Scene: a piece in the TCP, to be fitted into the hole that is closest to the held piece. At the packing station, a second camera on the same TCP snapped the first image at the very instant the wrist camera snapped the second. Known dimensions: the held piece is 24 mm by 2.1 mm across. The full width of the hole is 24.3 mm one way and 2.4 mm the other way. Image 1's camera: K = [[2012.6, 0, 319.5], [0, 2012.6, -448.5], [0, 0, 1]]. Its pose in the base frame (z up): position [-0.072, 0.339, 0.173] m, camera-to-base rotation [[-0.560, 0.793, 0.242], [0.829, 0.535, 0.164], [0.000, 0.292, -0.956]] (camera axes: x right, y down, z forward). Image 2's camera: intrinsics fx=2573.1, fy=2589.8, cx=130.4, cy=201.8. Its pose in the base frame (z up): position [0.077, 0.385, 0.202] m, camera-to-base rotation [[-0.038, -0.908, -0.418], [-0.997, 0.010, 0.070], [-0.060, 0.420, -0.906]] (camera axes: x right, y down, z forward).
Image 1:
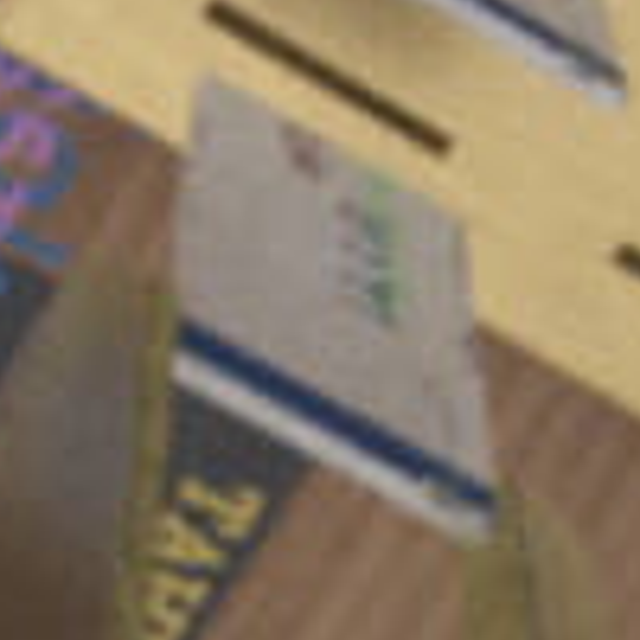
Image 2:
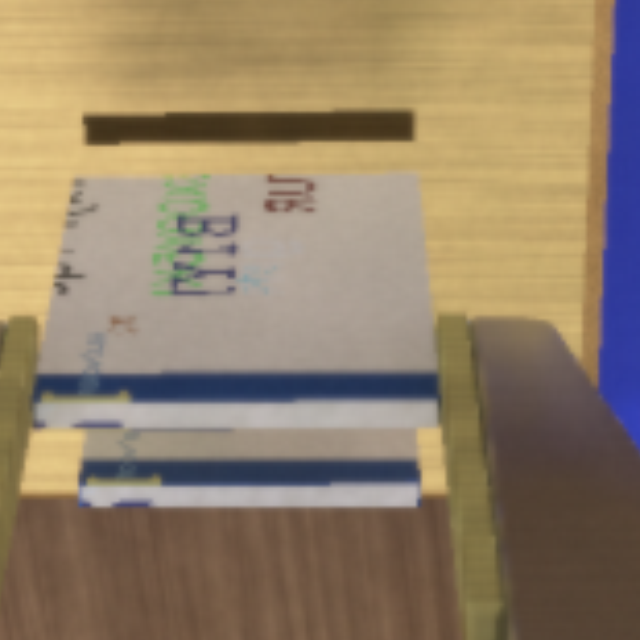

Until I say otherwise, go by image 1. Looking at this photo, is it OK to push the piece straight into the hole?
Yes. It's lined up and straight, so guide it straight in.
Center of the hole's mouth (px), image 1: [329, 79]
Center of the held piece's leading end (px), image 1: [329, 153]
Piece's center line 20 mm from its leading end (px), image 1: [331, 324]
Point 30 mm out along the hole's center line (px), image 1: [331, 318]
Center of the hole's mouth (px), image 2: [248, 127]
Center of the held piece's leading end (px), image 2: [245, 187]
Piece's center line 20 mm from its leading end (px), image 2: [239, 320]
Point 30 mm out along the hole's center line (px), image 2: [239, 315]
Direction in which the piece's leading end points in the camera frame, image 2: [0.06, -0.42, 0.91]
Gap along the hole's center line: 10.6 mm
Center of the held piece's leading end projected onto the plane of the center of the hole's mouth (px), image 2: [248, 127]
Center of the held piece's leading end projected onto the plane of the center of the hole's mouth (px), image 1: [329, 79]
